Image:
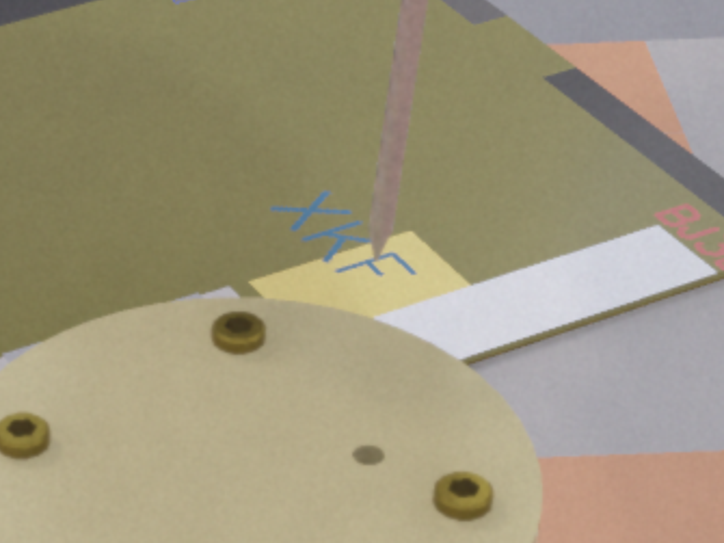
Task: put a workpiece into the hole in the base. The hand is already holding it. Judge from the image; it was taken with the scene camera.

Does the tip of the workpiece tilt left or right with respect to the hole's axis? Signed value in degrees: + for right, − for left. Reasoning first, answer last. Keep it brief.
Tip at (375, 259)
20 mm back along its center line: (404, 67)
If it were straight, that would be at (390, 67)
The difference has a component of 14.0 px right
At about 11.62 px/mm, that's 14.0 / 11.62 = 1.2 mm
Its back end leans asin(1.2 / 20) = 3° that way, so its tip points left
=> -3

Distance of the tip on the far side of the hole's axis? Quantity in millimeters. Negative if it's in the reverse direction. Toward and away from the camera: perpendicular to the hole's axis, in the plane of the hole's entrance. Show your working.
Tip at (375, 259), hole at (368, 455)
Gap along the axis ≈ 26.5 mm
Pushed straight in, it lands at (359, 479)
Its miss has a component of 25.3 px to the near side
Scale that way ≈ 6.25 px/mm
Offset = 25.3 / 6.25 = 4.0 mm
=> -4.0

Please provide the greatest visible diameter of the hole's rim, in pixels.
32

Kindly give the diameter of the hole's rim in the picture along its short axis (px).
20

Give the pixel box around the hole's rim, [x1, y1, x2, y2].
[352, 445, 384, 465]

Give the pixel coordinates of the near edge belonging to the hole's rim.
(367, 465)

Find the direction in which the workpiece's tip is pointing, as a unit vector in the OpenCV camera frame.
[-0.02, 0.74, 0.68]

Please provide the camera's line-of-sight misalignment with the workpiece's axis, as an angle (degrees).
57

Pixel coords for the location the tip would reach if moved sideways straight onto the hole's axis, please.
(385, 236)

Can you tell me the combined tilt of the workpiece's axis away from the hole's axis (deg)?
4
